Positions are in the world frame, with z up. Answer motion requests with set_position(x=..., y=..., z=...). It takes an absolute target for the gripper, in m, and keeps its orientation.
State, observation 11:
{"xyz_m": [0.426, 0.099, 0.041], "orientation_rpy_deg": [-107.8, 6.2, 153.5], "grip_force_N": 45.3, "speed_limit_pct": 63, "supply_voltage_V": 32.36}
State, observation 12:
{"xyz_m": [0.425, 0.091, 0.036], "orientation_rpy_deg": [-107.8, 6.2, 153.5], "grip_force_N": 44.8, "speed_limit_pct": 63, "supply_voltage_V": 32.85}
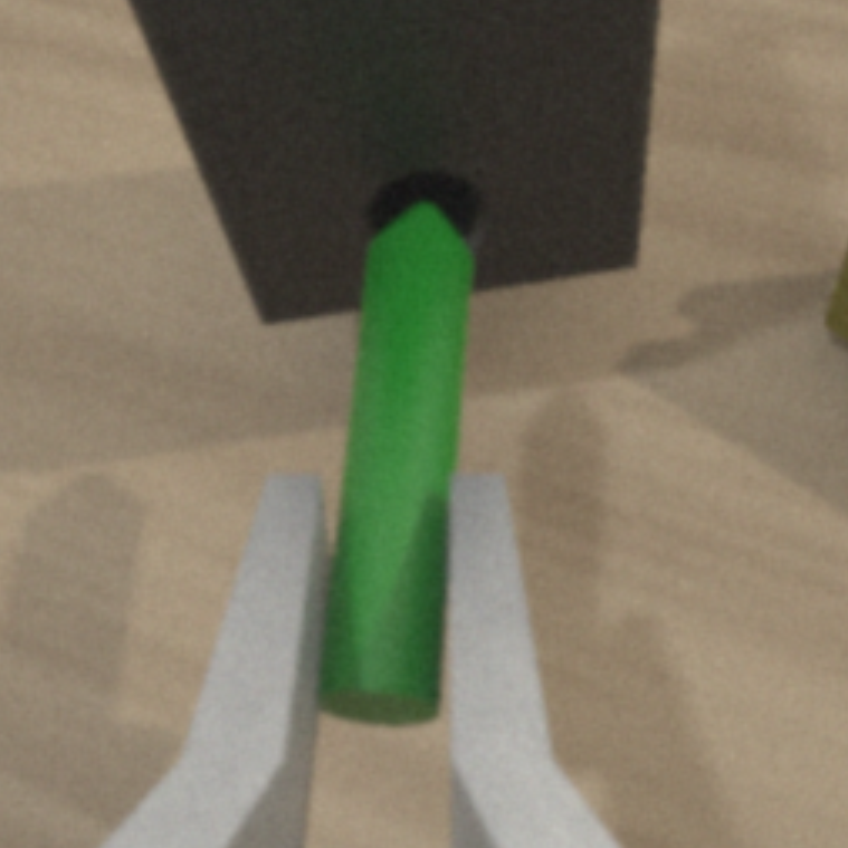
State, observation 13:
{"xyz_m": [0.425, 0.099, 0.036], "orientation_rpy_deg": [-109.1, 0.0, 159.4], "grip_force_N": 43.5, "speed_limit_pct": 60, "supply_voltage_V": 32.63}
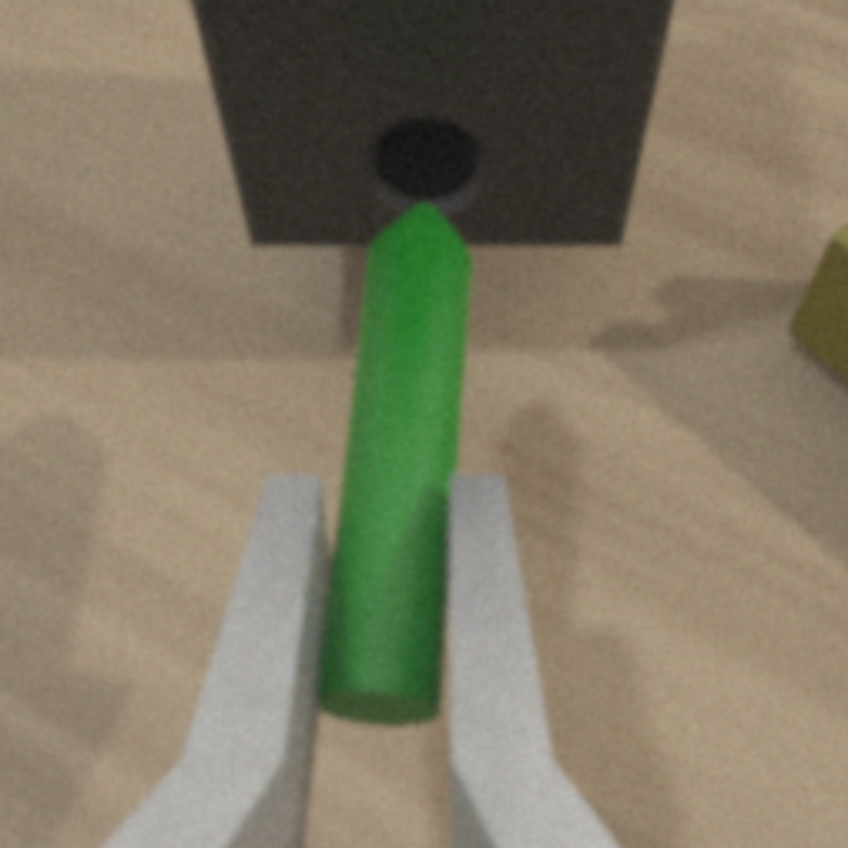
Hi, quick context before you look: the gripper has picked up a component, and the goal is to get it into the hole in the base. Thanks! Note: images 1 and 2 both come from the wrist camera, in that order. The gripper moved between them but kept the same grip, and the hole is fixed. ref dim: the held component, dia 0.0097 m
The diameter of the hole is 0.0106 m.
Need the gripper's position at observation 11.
[0.426, 0.099, 0.041]

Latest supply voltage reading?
32.63 V

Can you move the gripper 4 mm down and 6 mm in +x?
set_position(x=0.431, y=0.099, z=0.032)
